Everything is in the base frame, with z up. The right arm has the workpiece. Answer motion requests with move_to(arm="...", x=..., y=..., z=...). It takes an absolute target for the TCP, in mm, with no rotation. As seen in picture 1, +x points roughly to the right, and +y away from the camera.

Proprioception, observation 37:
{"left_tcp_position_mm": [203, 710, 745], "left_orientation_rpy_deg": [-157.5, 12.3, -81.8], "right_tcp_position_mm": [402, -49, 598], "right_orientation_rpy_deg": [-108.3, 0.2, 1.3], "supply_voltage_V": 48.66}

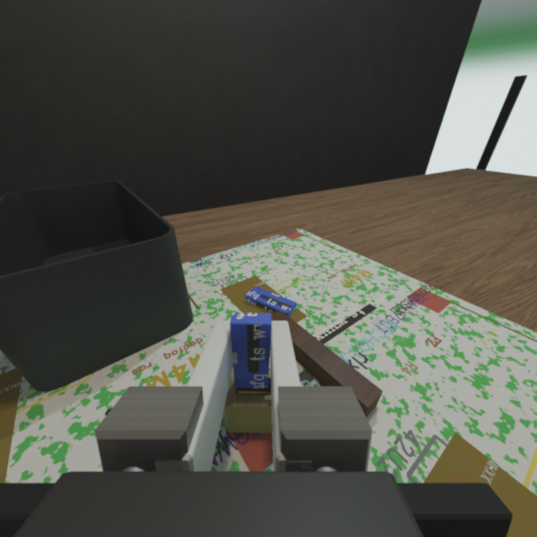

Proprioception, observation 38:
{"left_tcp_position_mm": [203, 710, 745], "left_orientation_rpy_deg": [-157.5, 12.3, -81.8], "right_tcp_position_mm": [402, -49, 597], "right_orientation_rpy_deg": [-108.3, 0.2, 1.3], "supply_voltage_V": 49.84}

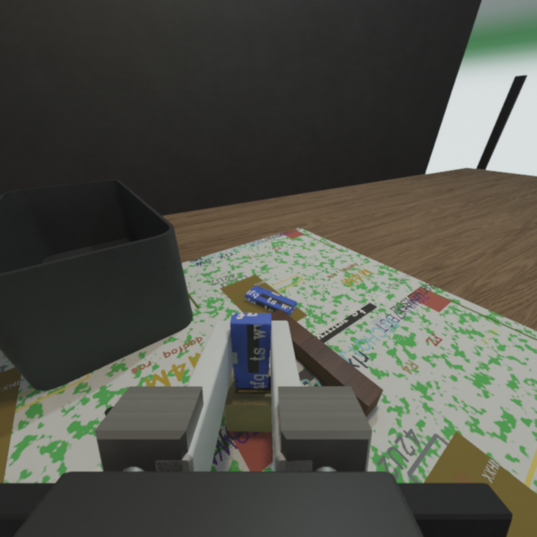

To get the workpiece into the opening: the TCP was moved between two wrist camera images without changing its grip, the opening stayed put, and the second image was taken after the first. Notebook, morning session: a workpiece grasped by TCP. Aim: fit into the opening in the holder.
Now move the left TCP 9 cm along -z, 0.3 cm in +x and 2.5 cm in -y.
move_to(arm="left", x=206, y=685, z=655)
